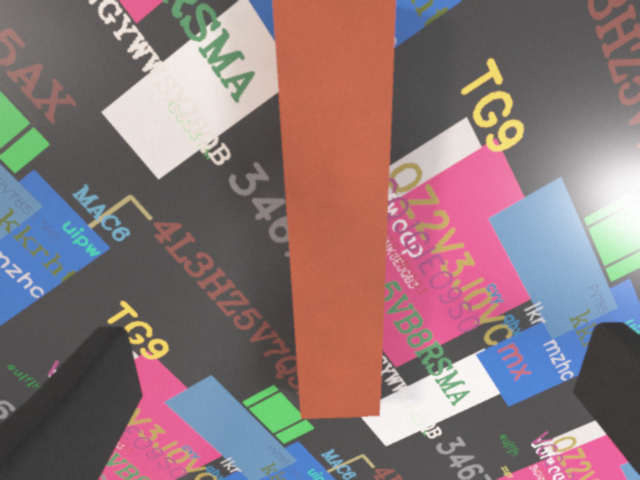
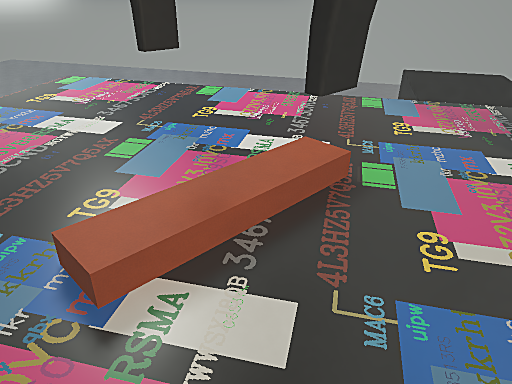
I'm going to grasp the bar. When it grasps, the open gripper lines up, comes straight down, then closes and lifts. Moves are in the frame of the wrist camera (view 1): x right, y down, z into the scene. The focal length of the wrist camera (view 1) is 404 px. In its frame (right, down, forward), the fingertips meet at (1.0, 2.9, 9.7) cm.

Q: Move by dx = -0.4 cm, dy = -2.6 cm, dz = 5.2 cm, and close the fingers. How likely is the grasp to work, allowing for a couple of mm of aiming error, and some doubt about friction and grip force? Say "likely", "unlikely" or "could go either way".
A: could go either way

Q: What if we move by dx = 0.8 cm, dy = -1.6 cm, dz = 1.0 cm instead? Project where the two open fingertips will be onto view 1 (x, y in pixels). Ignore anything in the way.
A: (182, 292) and (589, 289)

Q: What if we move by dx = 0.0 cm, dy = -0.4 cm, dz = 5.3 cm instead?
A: (201, 309) and (490, 307)
